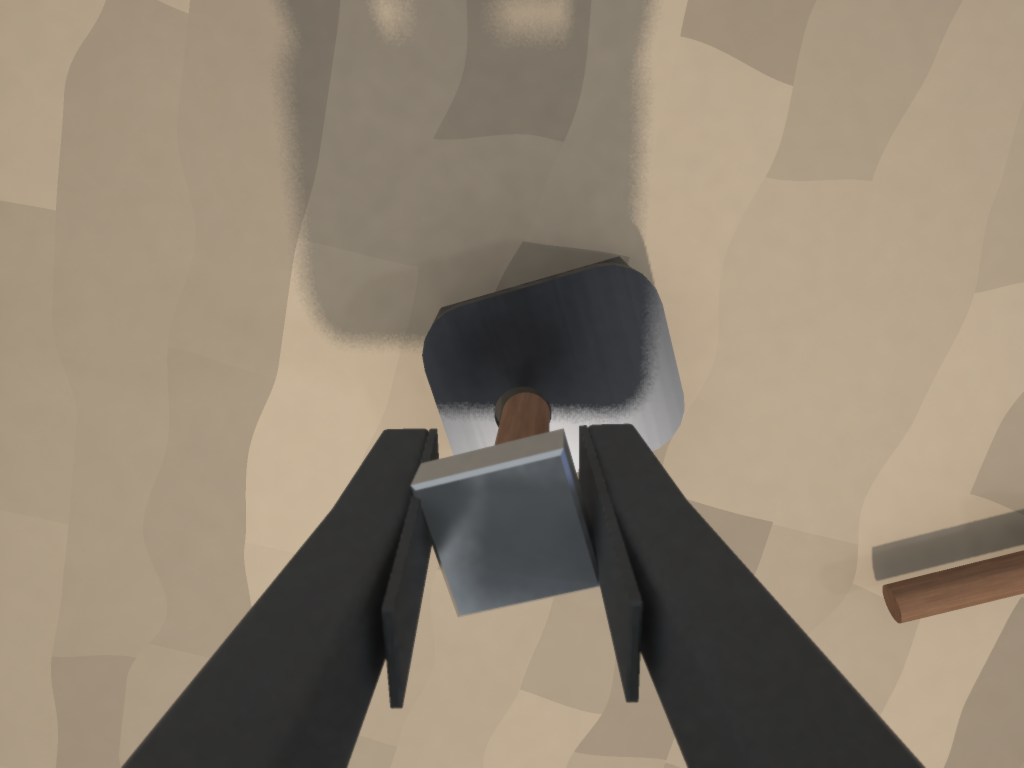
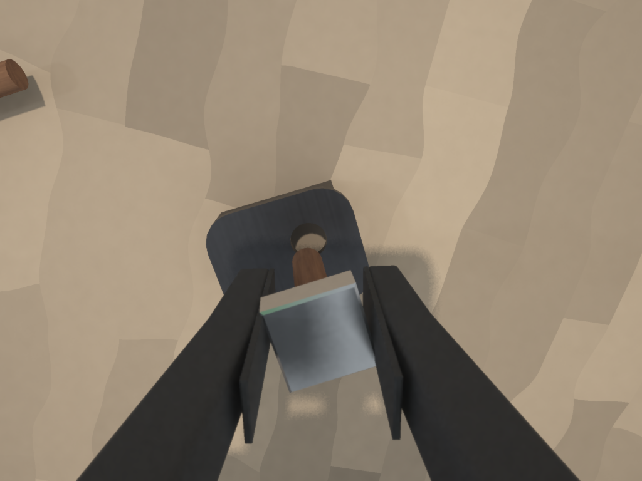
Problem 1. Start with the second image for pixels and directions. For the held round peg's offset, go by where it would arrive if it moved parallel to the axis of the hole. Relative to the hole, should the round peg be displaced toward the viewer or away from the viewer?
Toward the viewer
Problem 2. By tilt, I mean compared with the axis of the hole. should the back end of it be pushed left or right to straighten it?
left
